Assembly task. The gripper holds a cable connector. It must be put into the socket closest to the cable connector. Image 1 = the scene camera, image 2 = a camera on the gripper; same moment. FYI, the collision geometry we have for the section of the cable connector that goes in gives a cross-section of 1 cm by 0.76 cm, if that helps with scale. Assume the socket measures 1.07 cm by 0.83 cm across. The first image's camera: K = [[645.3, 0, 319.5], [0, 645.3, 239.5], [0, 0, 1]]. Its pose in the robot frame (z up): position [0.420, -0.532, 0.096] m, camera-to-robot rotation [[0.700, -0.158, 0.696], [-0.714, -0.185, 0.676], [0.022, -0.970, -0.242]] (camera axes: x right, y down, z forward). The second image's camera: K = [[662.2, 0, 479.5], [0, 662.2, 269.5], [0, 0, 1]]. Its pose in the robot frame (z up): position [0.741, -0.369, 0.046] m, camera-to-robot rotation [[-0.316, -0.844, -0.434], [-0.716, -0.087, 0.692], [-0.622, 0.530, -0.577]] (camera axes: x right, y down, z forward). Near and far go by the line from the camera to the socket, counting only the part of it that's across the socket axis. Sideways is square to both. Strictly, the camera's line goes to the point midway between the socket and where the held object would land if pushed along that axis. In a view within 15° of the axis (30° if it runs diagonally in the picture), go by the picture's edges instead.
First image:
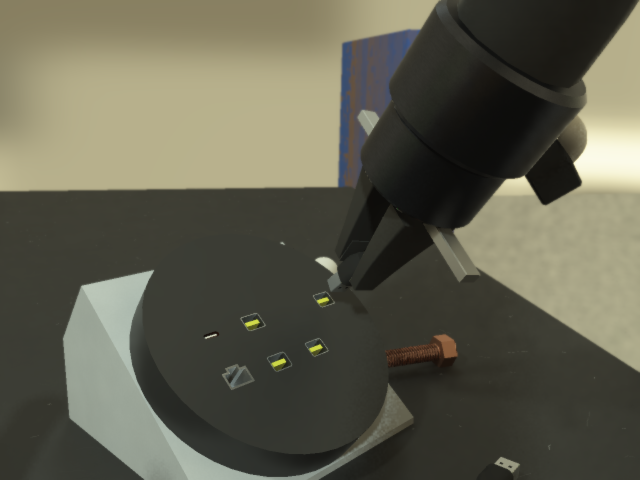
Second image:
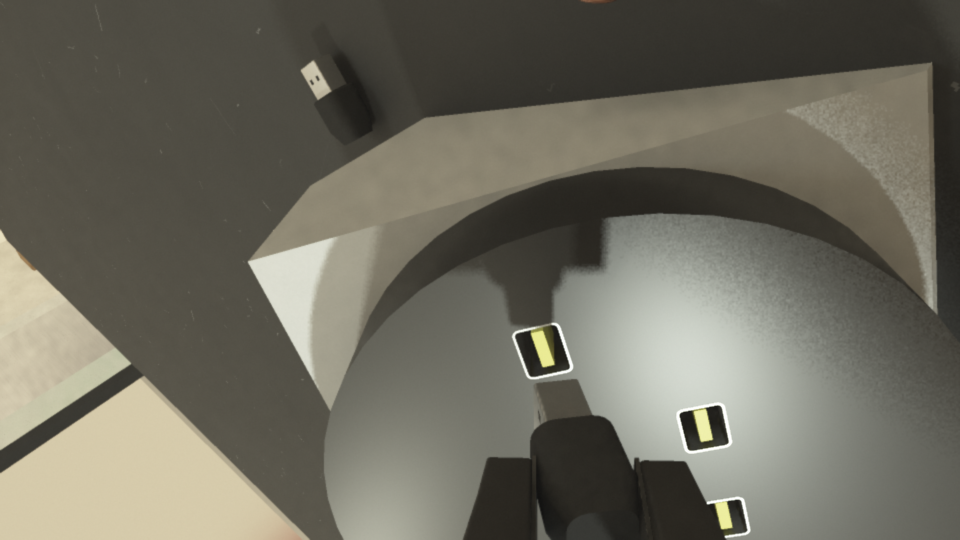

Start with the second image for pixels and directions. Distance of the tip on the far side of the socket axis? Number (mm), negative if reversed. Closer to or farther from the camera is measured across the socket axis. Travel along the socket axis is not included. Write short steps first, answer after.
The second image: tip at [555, 404], socket at [542, 351]
The first image: tip at [335, 286], socket at [323, 299]
Let g be the gap along the axis, d the offset away from the second image's camera, and s the offset to the right in the second image
s ≈ 2.1 mm
In the second image it looks 8.8 mm out along the axis: 0.58 g + 0.81 d - 0.01 s = 8.8
In the first image it looks 9.7 mm out along the axis: 0.76 g - 0.49 d - 0.42 s = 9.7
Solving: g = 14.3 mm, d = 0.6 mm
Answer: 0.6
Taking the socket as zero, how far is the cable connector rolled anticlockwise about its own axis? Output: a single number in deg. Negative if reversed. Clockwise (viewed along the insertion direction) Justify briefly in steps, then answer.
Across its tip, its midline runs from [533, 407] to [577, 402]
Matched to the socket, that would run from [534, 411] to [577, 397]
So it's rolled about 16° clockwise
Answer: -16
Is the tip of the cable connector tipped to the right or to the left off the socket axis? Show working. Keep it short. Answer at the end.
Tip at [555, 404]
20 mm back along its center line: [585, 490]
If it were straight, that would be at [558, 497]
The difference has a component of 27.0 px to the right
At about 7.15 px/mm, that's 27.0 / 7.15 = 3.8 mm
Its tail end leans asin(3.8 / 20) = 11° that way, so its tip points to the left
Answer: left
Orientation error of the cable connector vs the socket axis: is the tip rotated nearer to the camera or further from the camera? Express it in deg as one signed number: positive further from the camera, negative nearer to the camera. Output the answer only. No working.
3
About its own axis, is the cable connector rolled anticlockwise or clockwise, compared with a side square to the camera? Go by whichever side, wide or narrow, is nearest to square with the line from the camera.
clockwise
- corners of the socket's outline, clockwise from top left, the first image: [313, 295], [326, 291], [334, 302], [321, 307]
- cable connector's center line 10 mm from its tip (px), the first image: [346, 277]
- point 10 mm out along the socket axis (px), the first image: [331, 288]
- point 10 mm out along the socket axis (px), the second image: [543, 385]
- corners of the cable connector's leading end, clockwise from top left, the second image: [532, 382], [578, 377], [577, 426], [533, 431]
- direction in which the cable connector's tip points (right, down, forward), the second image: [-0.11, -0.42, 0.90]
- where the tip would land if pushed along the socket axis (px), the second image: [554, 354]
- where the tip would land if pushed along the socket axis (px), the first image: [324, 302]
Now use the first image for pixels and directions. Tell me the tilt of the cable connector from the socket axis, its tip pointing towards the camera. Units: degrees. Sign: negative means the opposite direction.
-5
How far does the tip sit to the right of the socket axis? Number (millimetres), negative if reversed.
1.2
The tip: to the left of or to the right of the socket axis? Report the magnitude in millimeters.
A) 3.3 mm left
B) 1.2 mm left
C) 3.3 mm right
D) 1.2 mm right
D
